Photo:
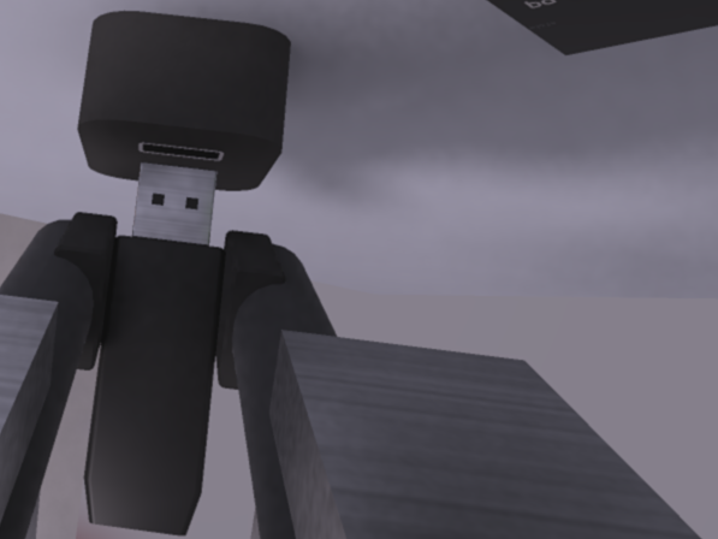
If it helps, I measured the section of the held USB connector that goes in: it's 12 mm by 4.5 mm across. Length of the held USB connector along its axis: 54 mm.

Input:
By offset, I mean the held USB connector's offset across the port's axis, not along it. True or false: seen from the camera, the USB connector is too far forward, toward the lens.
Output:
True
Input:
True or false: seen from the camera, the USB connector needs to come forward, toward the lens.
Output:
False
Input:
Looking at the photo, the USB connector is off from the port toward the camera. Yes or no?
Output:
Yes
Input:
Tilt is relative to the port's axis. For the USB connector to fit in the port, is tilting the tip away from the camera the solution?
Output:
Yes
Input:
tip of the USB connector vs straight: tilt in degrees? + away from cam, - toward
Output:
-2°
